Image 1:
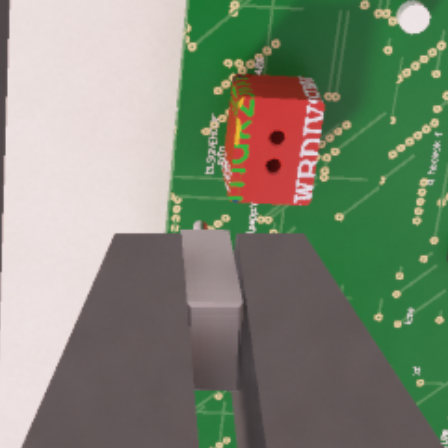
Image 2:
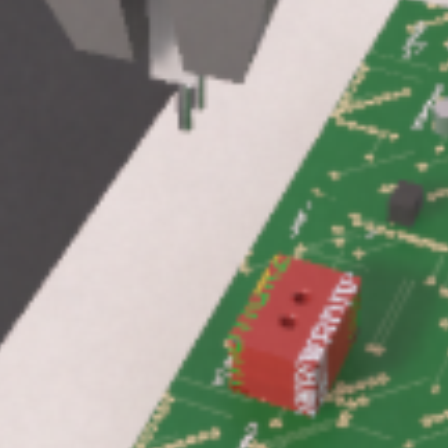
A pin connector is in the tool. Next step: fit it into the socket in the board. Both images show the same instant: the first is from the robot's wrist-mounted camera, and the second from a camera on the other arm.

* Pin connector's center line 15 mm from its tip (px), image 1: (208, 305)
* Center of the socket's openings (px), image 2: (295, 308)

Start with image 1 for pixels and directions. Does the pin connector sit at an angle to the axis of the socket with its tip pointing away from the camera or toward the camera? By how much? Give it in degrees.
Away, 6.4 degrees

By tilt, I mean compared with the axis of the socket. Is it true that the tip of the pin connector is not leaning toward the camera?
Yes
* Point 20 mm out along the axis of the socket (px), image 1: (302, 231)

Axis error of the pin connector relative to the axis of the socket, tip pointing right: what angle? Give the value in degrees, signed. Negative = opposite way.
0.4
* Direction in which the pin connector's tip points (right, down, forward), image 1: [0.02, -0.34, 0.94]
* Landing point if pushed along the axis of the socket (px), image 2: (200, 283)
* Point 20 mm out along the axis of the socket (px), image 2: (294, 163)
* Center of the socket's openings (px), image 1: (275, 152)
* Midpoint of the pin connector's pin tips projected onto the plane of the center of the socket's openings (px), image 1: (183, 151)
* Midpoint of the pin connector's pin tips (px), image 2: (191, 117)

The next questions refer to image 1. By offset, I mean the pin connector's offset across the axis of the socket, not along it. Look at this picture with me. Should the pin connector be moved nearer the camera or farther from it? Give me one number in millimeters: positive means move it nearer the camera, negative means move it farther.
-2.9 mm
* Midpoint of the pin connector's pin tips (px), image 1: (200, 243)

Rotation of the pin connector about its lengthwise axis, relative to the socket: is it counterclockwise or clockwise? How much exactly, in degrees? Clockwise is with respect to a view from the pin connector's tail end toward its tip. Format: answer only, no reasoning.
Counterclockwise, 3.5 degrees
